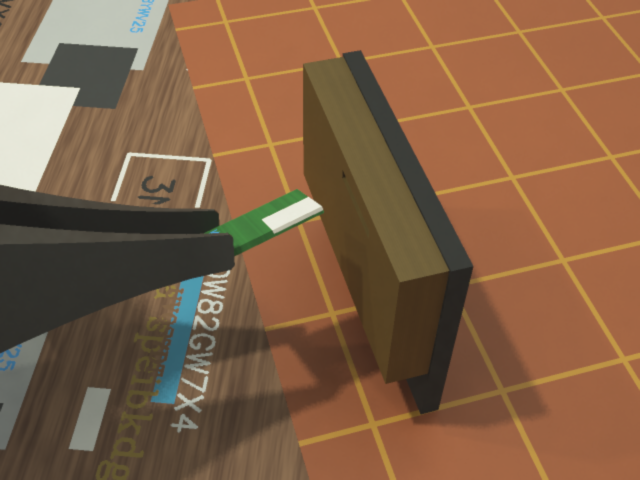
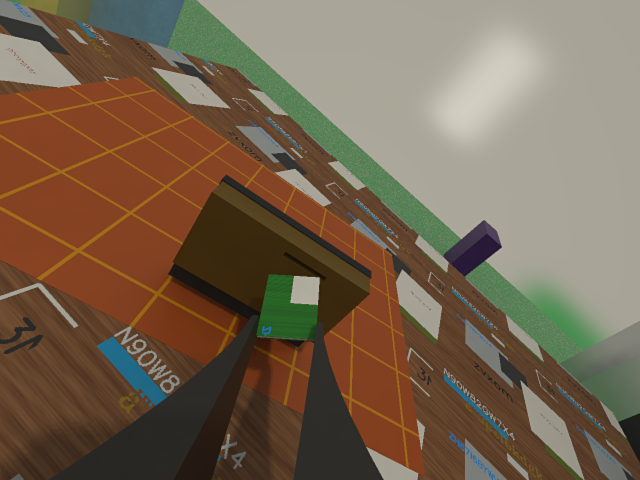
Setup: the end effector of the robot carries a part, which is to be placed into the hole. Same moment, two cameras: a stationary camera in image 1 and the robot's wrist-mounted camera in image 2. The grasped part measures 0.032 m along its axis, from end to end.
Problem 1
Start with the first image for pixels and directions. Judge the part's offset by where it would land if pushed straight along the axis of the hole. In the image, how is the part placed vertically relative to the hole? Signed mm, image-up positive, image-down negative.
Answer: +3.6 mm
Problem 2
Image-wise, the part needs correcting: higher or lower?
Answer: Lower
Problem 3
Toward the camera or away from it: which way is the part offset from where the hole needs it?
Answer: Away
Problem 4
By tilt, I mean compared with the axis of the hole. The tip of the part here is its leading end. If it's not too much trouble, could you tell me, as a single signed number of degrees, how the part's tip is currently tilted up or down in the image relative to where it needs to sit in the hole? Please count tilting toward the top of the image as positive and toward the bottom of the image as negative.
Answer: +14°
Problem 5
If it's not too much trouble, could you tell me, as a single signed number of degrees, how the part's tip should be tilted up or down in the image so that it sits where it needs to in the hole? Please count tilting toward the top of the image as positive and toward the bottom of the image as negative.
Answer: -14°
